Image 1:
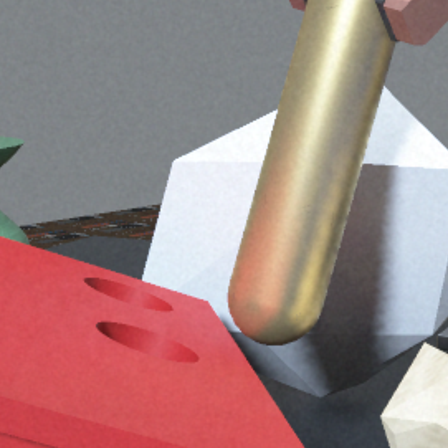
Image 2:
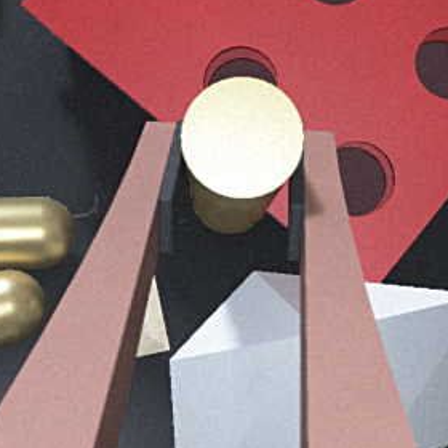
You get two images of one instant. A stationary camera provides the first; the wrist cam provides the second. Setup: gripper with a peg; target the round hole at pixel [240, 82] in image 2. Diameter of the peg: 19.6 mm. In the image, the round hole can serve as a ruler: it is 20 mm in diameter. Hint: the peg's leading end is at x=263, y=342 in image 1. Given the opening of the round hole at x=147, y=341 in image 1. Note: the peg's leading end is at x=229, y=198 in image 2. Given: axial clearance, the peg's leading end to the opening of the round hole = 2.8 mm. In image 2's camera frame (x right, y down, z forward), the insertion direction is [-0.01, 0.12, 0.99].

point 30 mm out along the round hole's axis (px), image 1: x=205, y=188
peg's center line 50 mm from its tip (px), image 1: x=328, y=104
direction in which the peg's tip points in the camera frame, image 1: [-0.27, 0.96, -0.02]
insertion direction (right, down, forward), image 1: [-0.35, 0.94, -0.05]
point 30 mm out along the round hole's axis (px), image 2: x=237, y=65
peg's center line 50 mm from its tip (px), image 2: x=234, y=175
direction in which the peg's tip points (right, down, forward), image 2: [-0.06, 0.19, 0.98]
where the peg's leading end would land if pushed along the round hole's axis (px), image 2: x=230, y=198
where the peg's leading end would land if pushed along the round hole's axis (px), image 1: x=258, y=355
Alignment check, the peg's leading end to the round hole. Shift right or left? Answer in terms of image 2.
right
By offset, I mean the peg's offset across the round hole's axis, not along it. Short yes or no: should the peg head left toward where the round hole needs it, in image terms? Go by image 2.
No
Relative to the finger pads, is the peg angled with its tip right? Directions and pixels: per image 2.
no
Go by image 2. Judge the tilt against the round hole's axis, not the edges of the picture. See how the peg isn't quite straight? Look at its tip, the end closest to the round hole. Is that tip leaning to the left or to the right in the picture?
Left
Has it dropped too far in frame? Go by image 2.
Yes
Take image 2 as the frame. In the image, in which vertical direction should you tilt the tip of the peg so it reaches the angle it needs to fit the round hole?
Up
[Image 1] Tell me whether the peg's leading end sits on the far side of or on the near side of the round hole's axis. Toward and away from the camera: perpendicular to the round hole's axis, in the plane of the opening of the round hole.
far side
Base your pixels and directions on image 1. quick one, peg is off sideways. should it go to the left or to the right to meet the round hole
to the left
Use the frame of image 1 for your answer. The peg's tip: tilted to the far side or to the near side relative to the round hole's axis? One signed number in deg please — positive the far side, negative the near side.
1
